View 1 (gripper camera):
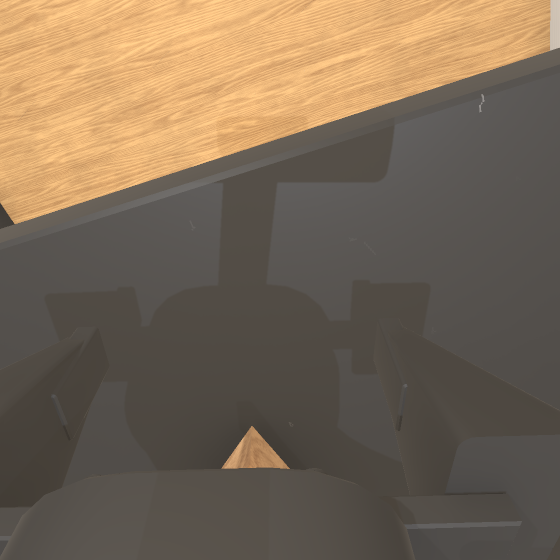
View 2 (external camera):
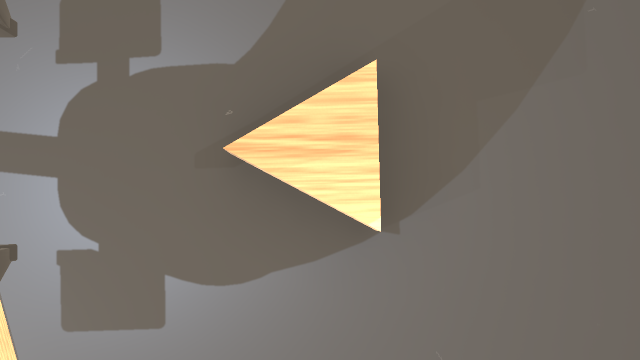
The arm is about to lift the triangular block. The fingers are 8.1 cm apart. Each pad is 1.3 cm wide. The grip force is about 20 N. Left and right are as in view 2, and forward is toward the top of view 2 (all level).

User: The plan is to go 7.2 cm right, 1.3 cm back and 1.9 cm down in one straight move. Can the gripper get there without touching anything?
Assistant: Yes
